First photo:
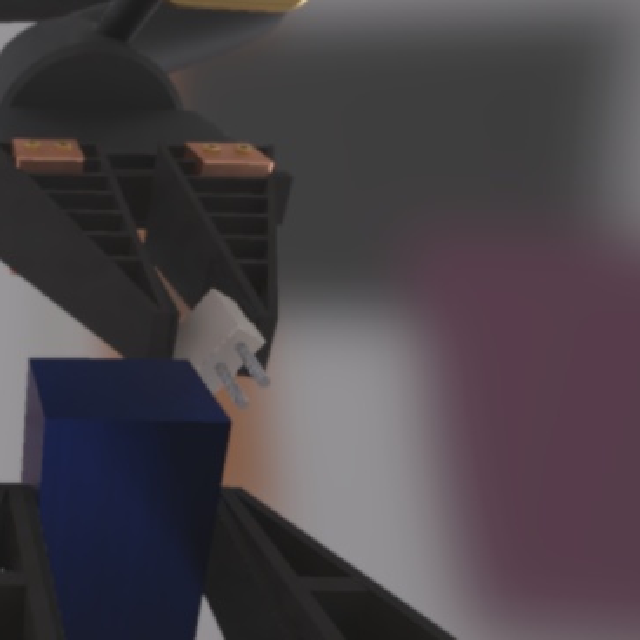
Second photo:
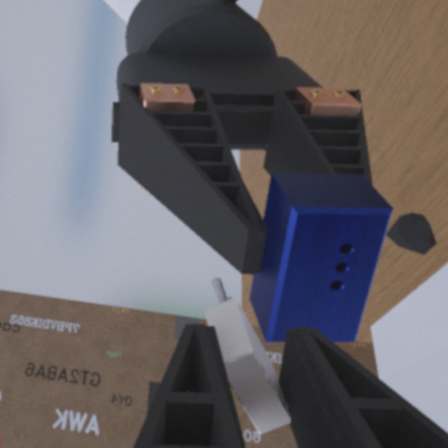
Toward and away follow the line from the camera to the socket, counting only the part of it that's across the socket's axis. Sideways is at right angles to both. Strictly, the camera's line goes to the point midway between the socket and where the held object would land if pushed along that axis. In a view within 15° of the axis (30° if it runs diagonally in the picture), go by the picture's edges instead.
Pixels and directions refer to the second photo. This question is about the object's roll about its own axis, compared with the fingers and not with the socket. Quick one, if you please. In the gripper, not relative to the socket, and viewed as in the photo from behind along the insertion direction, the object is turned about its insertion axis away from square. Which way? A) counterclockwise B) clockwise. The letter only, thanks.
A
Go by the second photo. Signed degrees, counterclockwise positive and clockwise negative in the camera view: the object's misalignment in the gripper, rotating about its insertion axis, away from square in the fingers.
31.0°
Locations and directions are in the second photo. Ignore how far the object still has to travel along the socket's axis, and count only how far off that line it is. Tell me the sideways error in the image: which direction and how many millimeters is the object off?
Left, 24.6 mm
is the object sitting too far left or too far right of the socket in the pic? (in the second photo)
too far left
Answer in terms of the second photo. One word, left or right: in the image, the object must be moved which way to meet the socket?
right
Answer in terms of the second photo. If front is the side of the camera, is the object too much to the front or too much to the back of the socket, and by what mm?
Too much to the front, 14.4 mm.
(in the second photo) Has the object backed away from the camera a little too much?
No
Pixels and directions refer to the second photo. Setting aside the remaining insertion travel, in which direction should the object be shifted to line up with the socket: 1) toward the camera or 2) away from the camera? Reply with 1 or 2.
2
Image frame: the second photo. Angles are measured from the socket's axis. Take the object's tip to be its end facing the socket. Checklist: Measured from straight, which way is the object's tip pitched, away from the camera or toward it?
The tip is pitched 5.4° away from the camera.
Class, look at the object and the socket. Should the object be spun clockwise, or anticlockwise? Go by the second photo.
clockwise
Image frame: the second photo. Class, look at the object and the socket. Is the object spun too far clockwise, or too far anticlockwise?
anticlockwise
